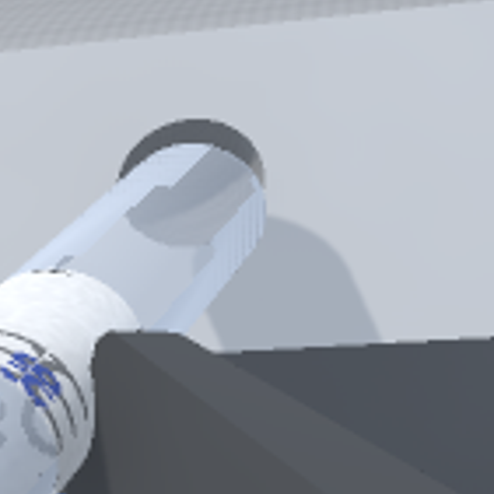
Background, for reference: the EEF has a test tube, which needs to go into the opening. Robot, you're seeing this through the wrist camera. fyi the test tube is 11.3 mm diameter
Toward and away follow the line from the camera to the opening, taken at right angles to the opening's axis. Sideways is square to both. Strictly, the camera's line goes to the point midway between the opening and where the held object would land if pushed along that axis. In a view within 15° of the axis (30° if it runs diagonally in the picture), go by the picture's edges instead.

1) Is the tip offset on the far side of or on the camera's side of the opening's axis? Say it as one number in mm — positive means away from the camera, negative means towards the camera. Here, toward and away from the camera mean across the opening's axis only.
-2
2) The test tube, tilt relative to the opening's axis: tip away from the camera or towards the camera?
away
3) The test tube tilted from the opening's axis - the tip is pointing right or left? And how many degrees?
right, 15°
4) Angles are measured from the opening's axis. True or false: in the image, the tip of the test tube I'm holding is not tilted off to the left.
True
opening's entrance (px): (190, 184)
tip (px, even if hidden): (194, 208)
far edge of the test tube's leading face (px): (211, 265)
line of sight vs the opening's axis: 19°
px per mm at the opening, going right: 12.5
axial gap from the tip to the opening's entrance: 11 mm
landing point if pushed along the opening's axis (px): (179, 166)
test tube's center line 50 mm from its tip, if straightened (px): (288, 475)
